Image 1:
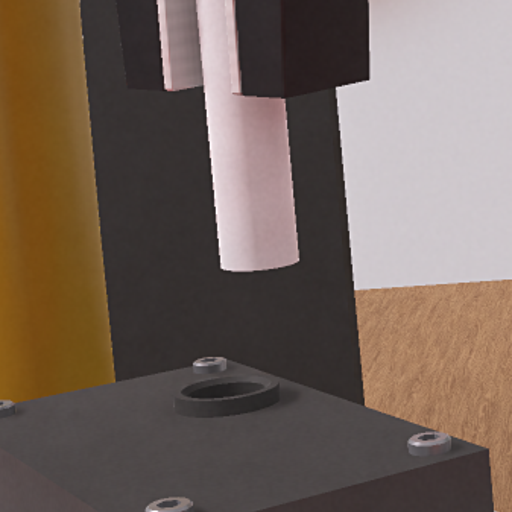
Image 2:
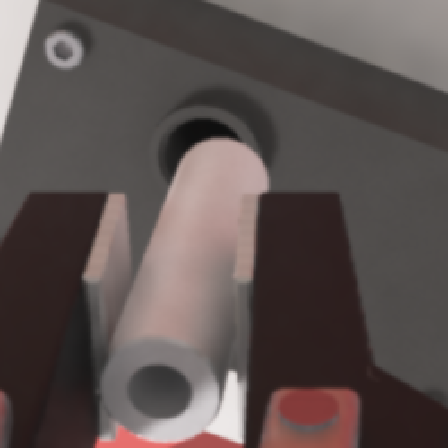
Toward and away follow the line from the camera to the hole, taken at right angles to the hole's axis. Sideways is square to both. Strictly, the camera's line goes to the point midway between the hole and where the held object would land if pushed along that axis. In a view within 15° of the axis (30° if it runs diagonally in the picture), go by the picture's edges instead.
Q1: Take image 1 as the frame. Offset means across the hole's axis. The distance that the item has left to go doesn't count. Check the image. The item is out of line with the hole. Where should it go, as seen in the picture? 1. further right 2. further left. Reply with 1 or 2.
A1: 2
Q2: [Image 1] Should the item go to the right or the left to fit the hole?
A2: It should go to the left.
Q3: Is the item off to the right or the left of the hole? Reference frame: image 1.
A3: It's off to the right.
